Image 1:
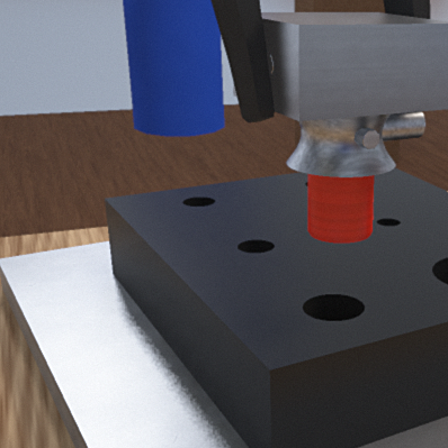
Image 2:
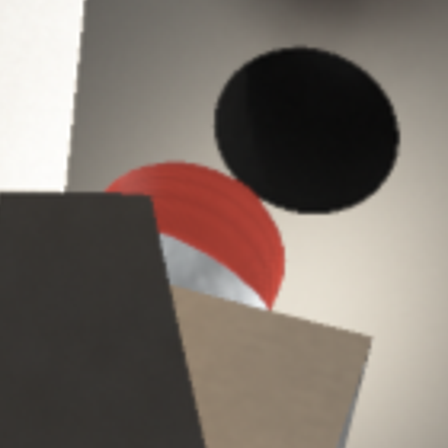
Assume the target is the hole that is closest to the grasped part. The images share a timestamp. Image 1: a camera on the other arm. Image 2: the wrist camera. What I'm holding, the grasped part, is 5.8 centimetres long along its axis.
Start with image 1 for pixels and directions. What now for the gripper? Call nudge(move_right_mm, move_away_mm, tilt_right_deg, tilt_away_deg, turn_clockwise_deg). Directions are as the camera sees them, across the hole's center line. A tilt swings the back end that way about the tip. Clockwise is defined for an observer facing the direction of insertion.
nudge(-1.5, 4.5, 0, -2, 0)
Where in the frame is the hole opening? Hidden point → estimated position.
(333, 307)
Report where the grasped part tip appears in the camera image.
(340, 232)
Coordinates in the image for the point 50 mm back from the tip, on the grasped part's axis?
(343, 50)
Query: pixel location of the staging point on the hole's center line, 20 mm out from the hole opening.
(334, 245)
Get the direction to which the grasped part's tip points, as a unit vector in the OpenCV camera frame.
[-0.04, 0.93, 0.37]
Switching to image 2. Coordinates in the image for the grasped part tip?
(187, 245)
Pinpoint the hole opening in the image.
(304, 133)
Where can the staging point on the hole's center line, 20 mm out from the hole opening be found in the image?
(252, 236)
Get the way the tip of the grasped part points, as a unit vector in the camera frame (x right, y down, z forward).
[0.37, -0.60, 0.71]
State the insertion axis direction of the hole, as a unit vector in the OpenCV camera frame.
[0.39, -0.59, 0.71]
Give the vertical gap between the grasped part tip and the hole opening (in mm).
25.5 mm
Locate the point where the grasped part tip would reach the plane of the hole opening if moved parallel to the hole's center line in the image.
(260, 114)
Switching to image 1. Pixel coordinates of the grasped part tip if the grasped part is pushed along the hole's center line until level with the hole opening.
(338, 313)
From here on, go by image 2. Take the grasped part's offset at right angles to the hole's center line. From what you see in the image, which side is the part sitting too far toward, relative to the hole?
The left
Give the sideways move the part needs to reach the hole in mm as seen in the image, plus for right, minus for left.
+4.7 mm
